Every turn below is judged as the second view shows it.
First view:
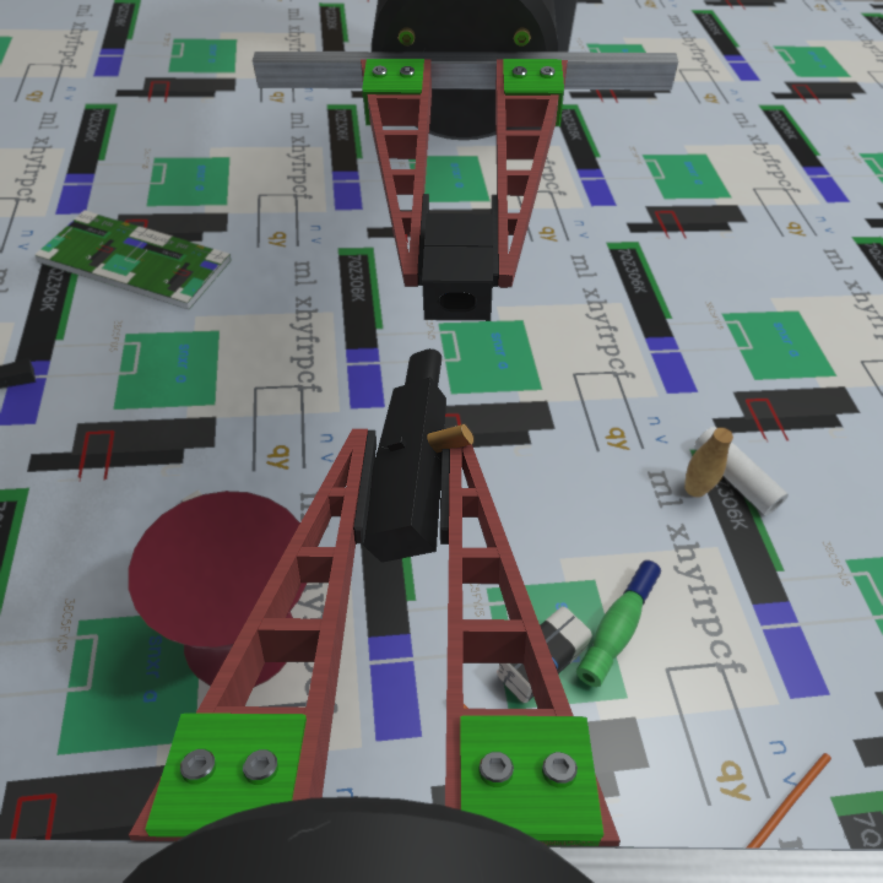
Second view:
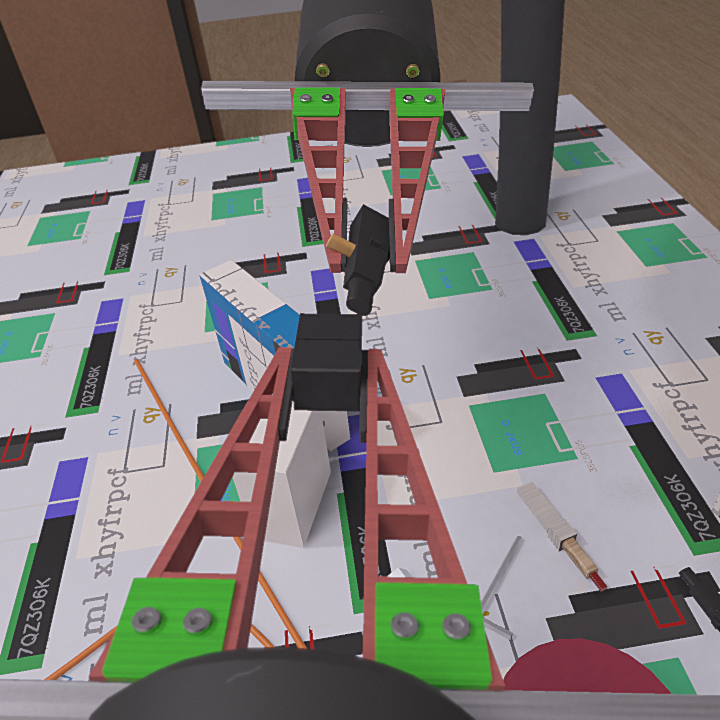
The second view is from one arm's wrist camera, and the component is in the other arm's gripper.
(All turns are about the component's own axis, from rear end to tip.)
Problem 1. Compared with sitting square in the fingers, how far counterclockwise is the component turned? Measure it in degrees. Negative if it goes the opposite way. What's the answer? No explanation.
-28
